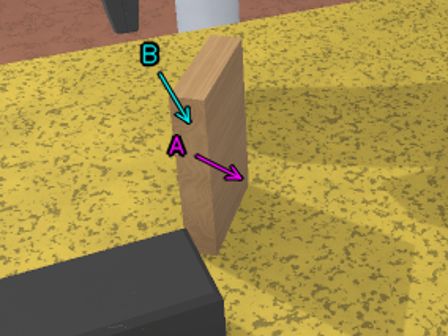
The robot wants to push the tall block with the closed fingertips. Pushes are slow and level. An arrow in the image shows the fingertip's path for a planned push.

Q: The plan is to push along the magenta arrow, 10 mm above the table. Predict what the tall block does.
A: It slides, and turns clockwise by about 25° (seen from above).
